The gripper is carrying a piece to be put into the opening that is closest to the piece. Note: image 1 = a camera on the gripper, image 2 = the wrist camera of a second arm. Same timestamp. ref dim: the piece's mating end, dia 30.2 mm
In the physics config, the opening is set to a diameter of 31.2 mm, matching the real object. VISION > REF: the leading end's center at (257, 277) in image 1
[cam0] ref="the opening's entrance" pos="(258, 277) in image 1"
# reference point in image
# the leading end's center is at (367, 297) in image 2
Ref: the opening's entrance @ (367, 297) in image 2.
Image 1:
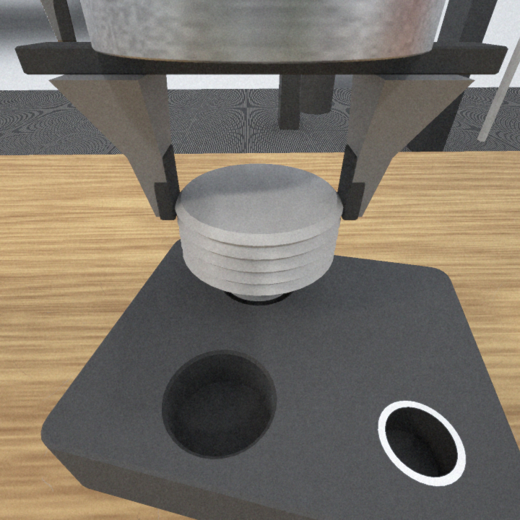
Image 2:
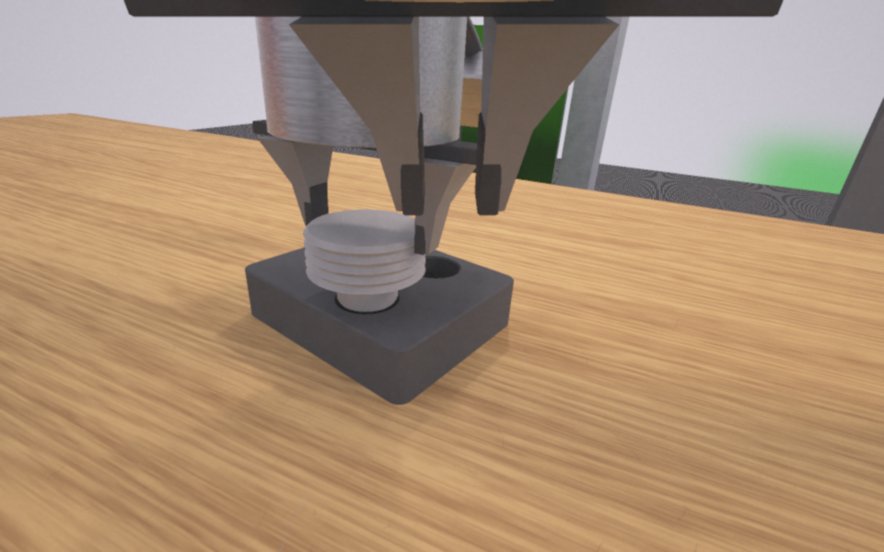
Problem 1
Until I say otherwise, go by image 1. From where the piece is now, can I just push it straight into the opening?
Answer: Yes. It's lined up and straight, so push it straight in.
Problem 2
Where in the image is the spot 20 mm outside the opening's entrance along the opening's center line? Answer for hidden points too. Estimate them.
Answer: (258, 237)
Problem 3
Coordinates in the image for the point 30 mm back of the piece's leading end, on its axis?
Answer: (258, 214)
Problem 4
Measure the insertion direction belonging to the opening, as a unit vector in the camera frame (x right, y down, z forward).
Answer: [0.00, 0.79, 0.62]
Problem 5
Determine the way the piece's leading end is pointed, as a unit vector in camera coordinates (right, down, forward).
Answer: [0.00, 0.78, 0.62]
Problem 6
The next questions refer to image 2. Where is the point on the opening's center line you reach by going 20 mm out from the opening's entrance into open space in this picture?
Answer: (366, 262)
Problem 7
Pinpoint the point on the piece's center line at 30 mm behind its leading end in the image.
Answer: (366, 243)
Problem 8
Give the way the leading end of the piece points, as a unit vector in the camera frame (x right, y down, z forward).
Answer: [-0.05, 0.90, 0.43]
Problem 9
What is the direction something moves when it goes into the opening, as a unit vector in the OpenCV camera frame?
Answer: [-0.05, 0.90, 0.43]
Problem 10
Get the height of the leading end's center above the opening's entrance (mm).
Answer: 0 mm
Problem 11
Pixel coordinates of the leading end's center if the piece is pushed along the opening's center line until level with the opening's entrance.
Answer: (367, 297)
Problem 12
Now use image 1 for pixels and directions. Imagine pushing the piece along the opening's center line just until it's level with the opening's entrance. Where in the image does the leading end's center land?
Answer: (257, 277)
